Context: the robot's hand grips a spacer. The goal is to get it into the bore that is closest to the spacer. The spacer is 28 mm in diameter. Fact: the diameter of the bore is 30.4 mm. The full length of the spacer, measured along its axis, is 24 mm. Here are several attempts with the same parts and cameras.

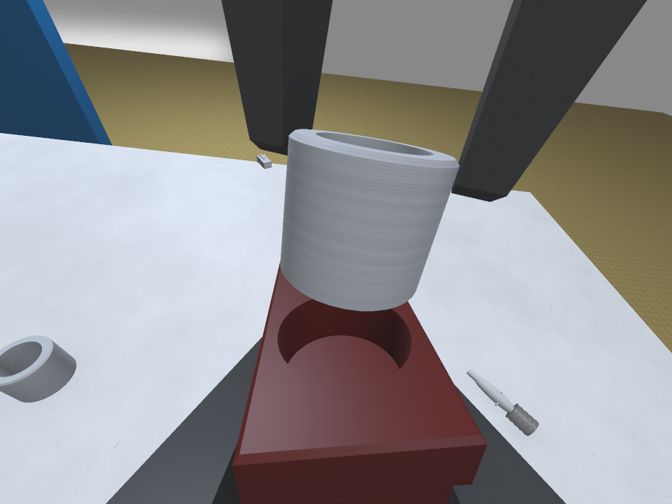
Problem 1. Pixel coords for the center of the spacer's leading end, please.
(349, 266)
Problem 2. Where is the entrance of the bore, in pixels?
(344, 330)
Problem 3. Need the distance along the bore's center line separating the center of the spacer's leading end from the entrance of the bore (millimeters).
16.7 mm

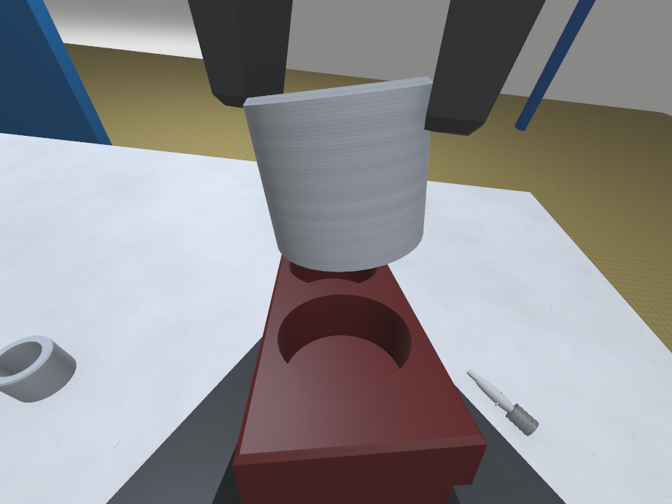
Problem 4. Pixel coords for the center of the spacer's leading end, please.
(348, 230)
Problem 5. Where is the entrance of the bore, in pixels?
(344, 330)
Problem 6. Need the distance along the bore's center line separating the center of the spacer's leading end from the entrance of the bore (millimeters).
24.5 mm

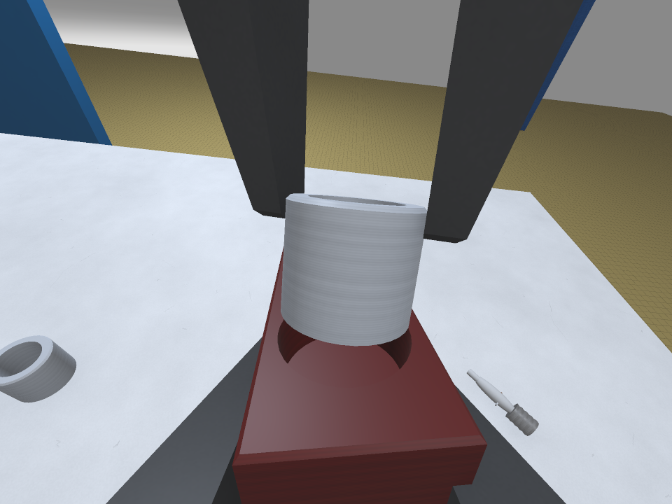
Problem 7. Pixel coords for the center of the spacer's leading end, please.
(344, 309)
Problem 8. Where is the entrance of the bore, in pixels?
(344, 330)
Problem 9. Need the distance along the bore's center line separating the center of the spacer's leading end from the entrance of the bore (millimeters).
6.0 mm

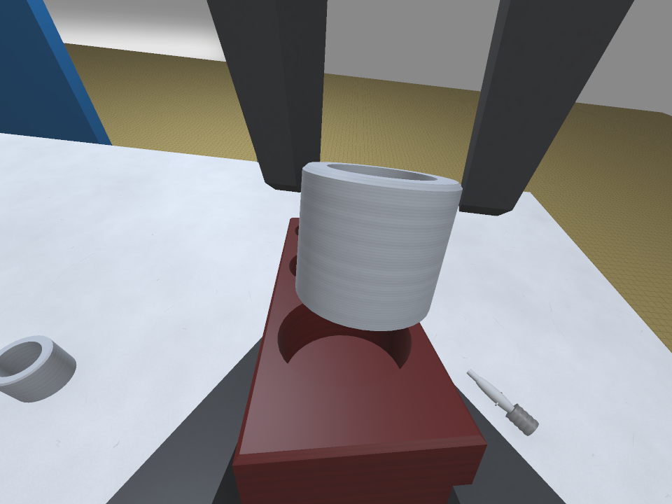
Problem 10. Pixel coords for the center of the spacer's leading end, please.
(361, 288)
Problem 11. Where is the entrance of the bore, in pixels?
(344, 330)
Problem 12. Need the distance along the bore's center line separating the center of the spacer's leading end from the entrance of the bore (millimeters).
11.8 mm

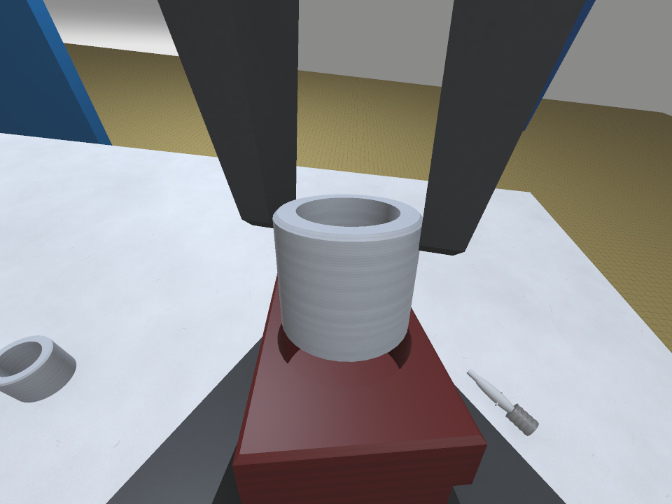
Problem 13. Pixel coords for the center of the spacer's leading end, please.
(344, 313)
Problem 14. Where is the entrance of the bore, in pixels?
(344, 330)
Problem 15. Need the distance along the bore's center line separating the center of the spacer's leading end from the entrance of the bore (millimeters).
4.6 mm
